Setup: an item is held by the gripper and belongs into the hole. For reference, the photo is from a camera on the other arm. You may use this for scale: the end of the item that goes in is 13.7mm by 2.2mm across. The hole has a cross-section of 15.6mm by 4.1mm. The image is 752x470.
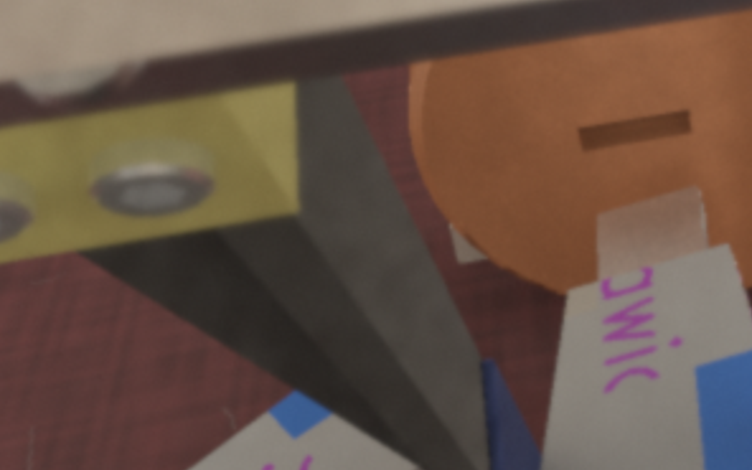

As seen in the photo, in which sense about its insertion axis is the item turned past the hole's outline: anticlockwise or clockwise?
anticlockwise
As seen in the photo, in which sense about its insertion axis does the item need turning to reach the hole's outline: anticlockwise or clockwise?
clockwise
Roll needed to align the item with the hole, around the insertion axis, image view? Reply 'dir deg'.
cw 10
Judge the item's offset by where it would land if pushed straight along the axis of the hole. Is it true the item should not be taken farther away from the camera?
No
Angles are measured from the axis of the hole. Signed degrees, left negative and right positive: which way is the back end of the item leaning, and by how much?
-2°
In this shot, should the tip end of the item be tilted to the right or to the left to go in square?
It should be tilted to the left.
